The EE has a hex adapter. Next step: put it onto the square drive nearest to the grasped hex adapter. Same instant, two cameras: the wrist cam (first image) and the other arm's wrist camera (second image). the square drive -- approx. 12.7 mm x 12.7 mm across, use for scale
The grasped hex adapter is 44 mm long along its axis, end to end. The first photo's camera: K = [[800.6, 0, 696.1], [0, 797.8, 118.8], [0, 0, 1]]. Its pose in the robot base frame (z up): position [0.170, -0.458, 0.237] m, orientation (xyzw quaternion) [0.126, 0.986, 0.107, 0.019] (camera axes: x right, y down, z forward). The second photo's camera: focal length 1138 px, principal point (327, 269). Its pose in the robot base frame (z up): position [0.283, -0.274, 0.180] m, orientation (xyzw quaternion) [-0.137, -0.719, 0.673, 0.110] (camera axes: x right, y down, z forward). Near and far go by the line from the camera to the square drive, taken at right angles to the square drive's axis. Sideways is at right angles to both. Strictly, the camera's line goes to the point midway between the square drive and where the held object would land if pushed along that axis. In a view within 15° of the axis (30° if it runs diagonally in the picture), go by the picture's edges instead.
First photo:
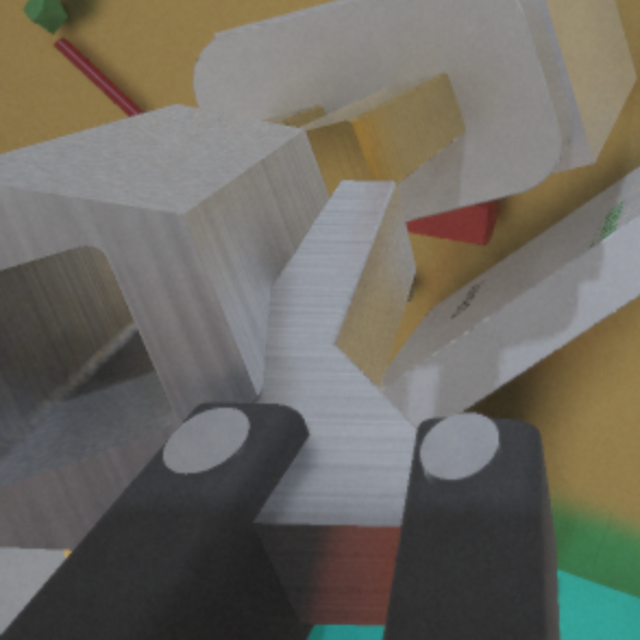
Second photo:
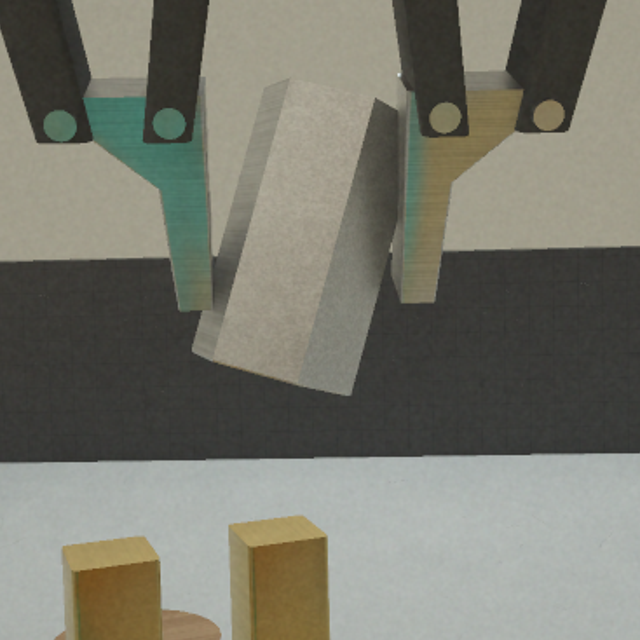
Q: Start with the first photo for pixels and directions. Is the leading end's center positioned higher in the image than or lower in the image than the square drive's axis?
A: Higher

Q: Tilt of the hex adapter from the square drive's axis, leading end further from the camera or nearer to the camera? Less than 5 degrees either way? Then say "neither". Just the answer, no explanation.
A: Further
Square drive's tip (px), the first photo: (324, 171)
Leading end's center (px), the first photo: (220, 213)
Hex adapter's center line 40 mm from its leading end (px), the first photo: (54, 348)
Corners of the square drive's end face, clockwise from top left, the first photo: (267, 140), (350, 119), (380, 201), (298, 222)
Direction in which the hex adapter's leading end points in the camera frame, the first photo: [-0.29, -0.11, 0.95]
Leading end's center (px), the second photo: (269, 374)
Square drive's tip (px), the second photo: (276, 530)
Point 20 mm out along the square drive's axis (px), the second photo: (273, 403)
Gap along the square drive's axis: 24.3 mm
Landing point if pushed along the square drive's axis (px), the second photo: (274, 526)
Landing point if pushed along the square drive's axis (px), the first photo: (320, 157)

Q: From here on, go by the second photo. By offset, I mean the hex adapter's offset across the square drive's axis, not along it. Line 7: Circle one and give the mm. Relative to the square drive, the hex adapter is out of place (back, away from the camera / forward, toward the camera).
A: Back, away from the camera, 2.1 mm
